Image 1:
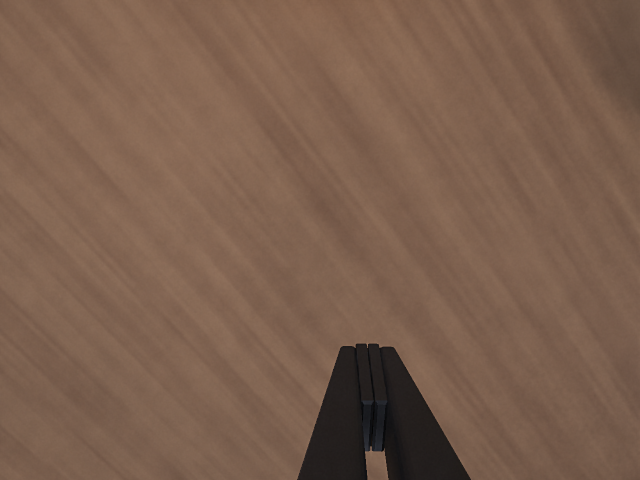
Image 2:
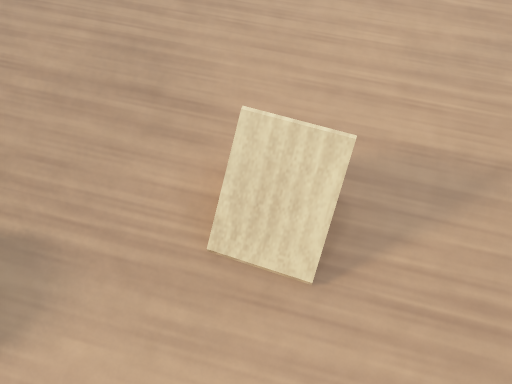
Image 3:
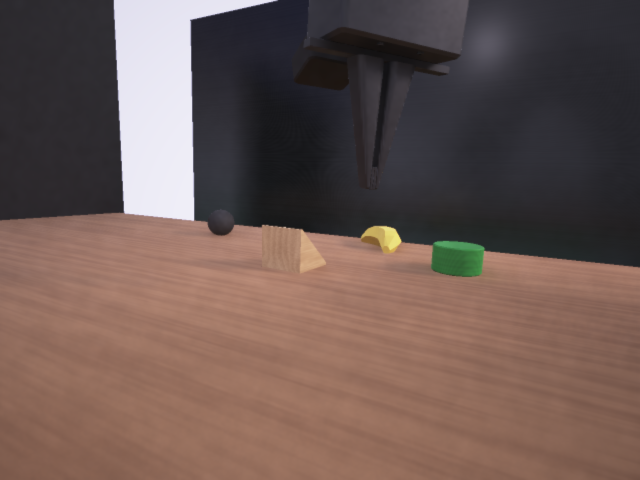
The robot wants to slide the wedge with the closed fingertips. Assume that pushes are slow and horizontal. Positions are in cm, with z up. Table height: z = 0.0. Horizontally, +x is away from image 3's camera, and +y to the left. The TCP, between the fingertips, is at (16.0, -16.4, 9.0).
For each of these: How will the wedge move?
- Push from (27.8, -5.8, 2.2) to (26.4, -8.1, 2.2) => It slides along with almost no turn.
